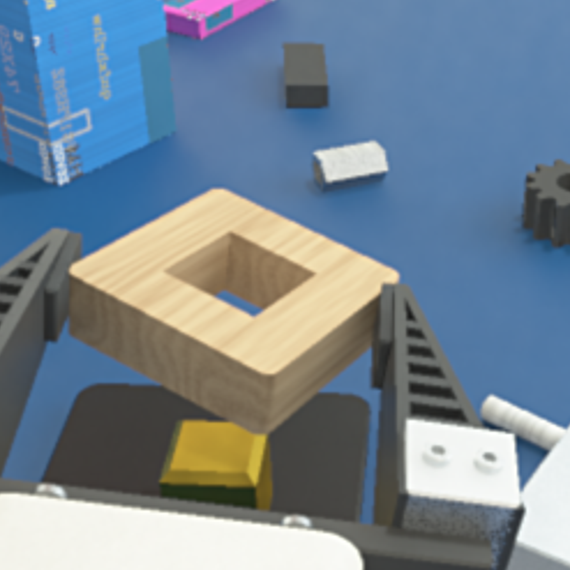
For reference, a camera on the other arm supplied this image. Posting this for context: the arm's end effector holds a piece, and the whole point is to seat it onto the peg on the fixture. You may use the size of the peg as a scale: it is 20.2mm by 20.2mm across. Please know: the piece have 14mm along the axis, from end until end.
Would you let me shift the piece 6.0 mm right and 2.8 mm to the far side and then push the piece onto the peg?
No. That move goes the wrong way. Swing the piece's upper end 9° left, pivoting on its bottom. Roll it 28° counterclockwise, as seen from its upper end. Move the piece 6.0 mm left and 2.8 mm to the far side. Then guide it straight on.
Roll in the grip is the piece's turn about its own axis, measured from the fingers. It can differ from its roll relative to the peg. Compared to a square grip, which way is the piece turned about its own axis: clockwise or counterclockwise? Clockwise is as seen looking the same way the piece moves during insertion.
clockwise
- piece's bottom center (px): [234, 332]
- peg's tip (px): [214, 446]
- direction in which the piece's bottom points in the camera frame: [-0.21, 0.77, 0.60]
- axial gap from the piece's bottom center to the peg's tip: 31.3 mm
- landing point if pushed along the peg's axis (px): [244, 451]
